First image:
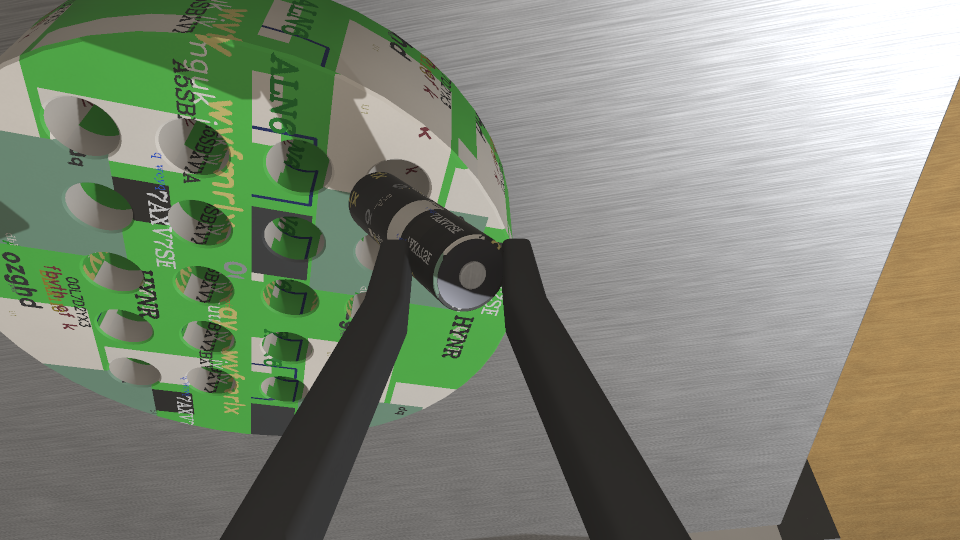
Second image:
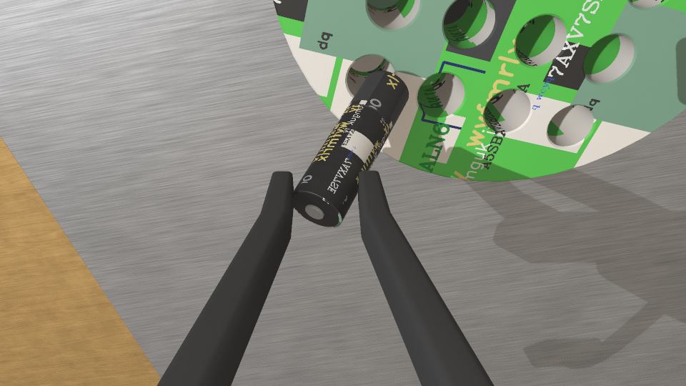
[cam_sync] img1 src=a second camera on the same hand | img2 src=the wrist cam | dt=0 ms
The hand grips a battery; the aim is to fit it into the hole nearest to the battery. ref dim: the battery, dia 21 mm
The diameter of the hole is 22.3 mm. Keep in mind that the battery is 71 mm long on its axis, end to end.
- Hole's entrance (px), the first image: [398, 186]
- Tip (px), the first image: [378, 201]
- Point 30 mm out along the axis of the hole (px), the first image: [392, 244]
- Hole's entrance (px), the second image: [371, 80]
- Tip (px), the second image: [386, 89]
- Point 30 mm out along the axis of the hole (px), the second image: [377, 105]
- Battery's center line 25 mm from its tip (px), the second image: [364, 127]
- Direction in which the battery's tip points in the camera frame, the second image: [0.42, -0.75, 0.52]
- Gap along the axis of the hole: 10 mm
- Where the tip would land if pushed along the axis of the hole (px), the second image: [384, 82]
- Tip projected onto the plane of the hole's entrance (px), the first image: [380, 184]
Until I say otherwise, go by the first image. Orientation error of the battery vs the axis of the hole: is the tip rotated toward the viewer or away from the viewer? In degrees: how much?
26° away
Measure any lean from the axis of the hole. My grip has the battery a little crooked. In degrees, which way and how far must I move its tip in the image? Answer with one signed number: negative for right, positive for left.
-22°
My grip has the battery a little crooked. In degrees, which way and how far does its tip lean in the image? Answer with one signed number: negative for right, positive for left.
22°
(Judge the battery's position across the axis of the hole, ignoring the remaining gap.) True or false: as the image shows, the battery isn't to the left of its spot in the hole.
False
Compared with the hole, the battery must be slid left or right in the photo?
Right
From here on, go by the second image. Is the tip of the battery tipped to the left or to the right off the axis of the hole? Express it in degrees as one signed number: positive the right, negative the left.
+31
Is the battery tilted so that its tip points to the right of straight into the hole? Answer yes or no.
yes
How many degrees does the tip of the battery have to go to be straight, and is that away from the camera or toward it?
13°, away from the camera
